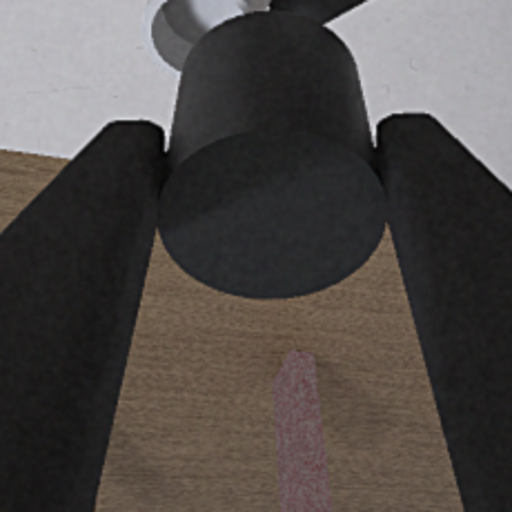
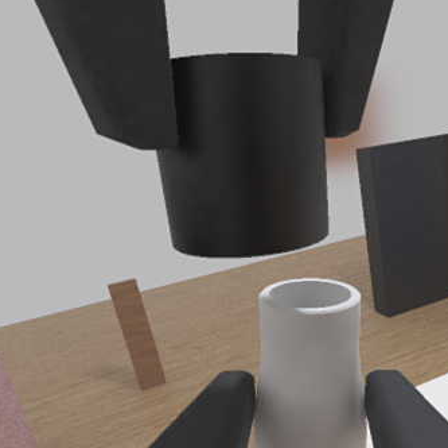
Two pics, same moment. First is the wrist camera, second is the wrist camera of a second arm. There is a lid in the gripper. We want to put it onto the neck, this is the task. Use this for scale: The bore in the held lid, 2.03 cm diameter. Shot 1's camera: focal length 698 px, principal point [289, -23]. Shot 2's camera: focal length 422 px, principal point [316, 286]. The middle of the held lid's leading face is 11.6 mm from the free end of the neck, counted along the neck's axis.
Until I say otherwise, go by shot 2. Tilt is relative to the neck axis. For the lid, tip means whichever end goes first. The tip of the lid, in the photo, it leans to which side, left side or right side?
right

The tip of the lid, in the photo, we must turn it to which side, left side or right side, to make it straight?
left

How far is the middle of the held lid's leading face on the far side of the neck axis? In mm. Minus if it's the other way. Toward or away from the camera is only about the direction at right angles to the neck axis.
-5.6

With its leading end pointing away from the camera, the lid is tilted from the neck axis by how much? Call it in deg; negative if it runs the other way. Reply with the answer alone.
1

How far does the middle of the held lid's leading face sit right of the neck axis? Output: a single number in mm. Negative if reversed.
-9.5

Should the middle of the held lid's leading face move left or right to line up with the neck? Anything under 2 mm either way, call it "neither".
right
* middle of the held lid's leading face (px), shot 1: [270, 87]
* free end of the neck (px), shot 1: [201, 35]
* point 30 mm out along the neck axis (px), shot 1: [164, 171]
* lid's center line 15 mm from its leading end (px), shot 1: [271, 162]
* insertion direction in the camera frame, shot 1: [0.02, -0.44, 0.90]
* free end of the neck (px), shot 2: [310, 293]
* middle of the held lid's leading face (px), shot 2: [252, 237]
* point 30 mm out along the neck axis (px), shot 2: [309, 115]
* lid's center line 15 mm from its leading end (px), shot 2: [241, 137]
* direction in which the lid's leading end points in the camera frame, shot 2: [0.05, 0.94, 0.34]
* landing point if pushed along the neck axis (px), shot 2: [255, 305]
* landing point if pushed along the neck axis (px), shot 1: [273, 43]

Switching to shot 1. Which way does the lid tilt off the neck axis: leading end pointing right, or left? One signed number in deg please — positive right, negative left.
-4

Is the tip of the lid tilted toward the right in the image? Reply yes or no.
no
